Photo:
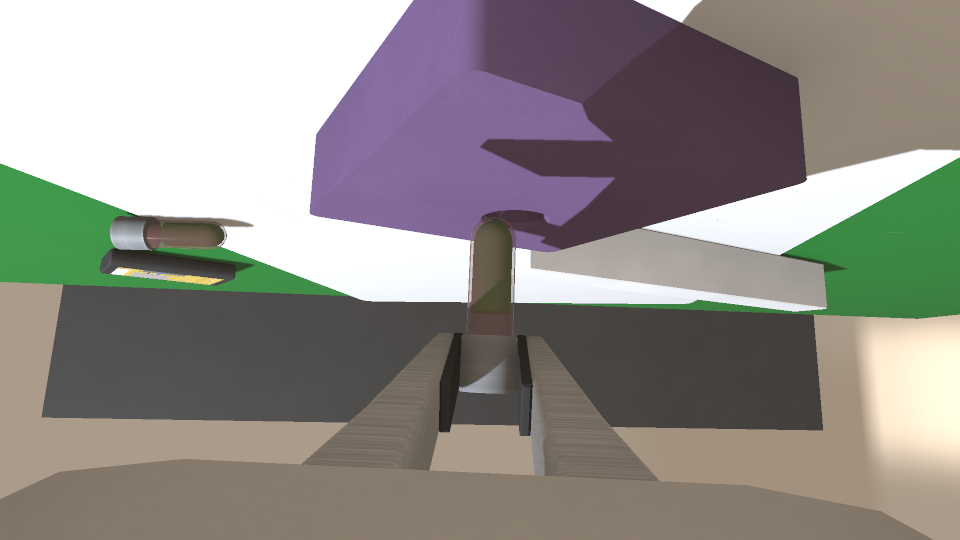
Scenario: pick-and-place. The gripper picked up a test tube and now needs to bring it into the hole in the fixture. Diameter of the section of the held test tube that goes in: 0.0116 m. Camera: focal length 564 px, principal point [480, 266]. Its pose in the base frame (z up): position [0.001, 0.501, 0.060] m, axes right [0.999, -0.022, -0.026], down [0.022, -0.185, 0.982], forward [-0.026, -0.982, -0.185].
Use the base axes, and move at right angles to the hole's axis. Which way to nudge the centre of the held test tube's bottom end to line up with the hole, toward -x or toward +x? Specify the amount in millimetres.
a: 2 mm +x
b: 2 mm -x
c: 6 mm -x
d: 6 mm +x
d
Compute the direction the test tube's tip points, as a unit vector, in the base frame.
[0.01, 0.01, -1.00]
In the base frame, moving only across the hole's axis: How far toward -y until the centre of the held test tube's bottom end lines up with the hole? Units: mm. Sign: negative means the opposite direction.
+2
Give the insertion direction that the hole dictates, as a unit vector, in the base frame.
[0.00, 0.00, -1.00]
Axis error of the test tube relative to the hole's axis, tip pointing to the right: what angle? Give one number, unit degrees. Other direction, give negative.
+1
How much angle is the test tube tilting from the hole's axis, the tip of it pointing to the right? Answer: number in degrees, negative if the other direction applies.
+1
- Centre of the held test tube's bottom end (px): [494, 218]
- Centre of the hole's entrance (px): [515, 219]
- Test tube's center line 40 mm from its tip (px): [488, 377]
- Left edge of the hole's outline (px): [485, 219]
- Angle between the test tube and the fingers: 70 deg
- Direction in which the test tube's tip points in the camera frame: [0.04, -0.98, 0.18]
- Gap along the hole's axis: 0 mm
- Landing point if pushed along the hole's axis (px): [494, 217]
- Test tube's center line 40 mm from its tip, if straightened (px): [490, 377]
